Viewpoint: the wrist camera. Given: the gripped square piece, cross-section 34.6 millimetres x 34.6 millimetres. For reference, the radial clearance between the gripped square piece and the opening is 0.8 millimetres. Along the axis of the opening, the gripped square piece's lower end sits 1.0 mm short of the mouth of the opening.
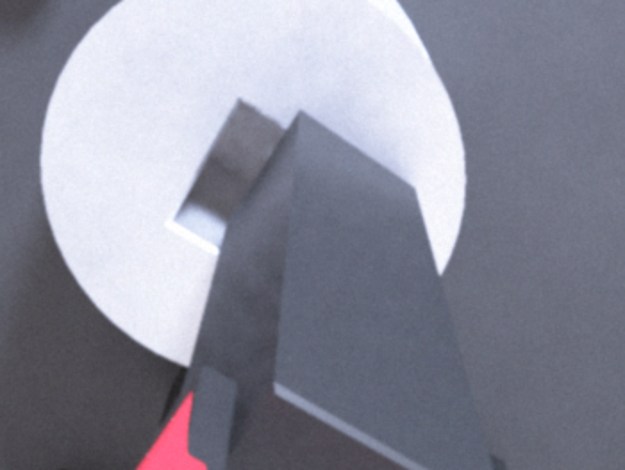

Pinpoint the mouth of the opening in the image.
[266, 203]
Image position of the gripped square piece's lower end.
[319, 205]
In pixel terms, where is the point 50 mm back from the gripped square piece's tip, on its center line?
[318, 285]
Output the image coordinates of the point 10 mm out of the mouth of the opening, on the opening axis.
[264, 216]
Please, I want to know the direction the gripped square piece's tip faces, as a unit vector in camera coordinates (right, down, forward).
[0.01, -0.53, 0.85]
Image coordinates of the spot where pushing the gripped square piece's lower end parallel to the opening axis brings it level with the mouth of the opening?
[319, 204]
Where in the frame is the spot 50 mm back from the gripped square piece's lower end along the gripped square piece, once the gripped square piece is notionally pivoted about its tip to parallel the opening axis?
[318, 285]
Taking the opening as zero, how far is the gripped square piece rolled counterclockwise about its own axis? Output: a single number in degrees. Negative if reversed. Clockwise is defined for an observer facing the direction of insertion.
-1
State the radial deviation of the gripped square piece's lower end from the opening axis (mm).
14 mm
